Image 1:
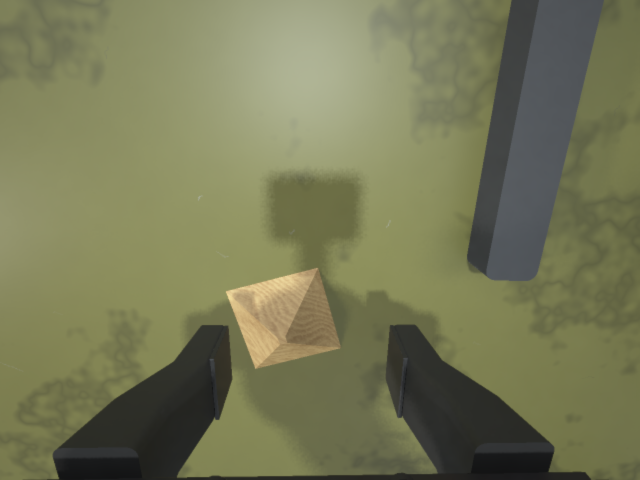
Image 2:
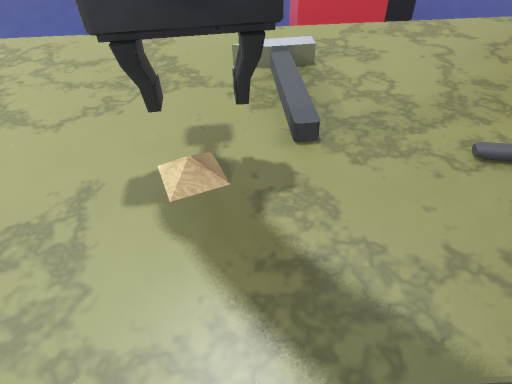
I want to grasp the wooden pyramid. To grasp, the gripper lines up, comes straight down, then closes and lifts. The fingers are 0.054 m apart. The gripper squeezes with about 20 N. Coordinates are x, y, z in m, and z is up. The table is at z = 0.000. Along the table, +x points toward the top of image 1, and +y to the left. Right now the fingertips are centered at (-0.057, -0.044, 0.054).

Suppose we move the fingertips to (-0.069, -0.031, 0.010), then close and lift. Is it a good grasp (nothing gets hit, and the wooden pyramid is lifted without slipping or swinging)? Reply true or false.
false

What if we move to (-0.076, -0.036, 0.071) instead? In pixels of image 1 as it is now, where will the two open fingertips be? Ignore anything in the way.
(197, 440) and (371, 438)

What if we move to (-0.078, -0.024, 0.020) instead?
(206, 347) and (324, 347)

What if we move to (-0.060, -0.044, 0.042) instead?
(238, 342) and (380, 341)

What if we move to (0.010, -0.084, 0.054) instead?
(351, 153) and (535, 156)

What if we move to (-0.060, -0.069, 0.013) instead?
(304, 304) and (420, 304)
